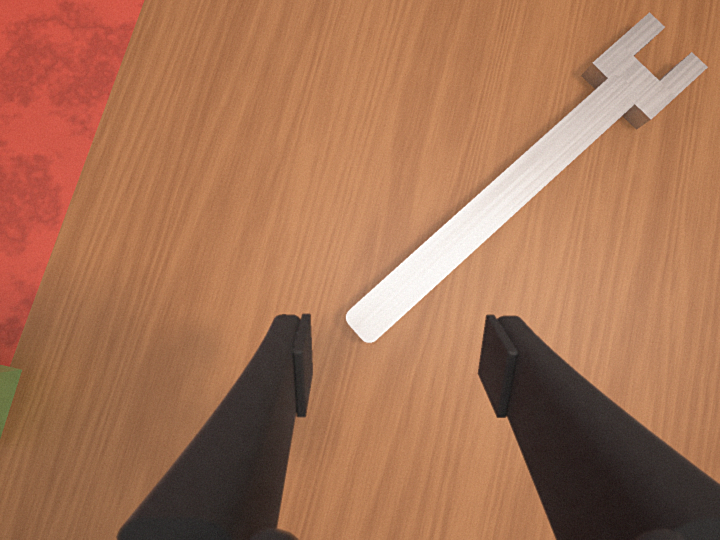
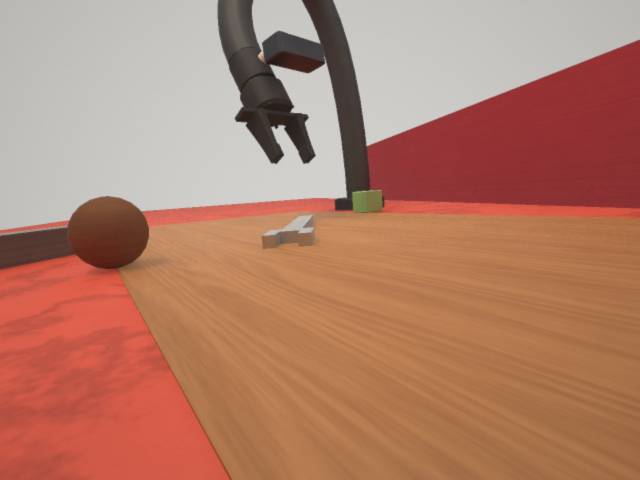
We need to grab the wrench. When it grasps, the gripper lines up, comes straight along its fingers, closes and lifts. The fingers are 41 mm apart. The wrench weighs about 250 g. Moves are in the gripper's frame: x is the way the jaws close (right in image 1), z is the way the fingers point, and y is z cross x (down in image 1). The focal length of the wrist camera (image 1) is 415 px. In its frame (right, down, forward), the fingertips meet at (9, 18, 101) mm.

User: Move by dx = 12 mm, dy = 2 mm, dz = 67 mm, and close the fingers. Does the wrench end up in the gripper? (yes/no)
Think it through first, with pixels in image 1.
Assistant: Open fingertips: (360, 253) and (465, 254)
Their height above the table: 16 mm
Way in: clear.
Between the pads: nothing. They close 2 mm short of it.
Answer: no

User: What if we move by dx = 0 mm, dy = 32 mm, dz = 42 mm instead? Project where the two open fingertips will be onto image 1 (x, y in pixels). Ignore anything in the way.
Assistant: (326, 354) and (438, 355)

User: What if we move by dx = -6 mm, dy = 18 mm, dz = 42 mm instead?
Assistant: (310, 321) and (426, 321)
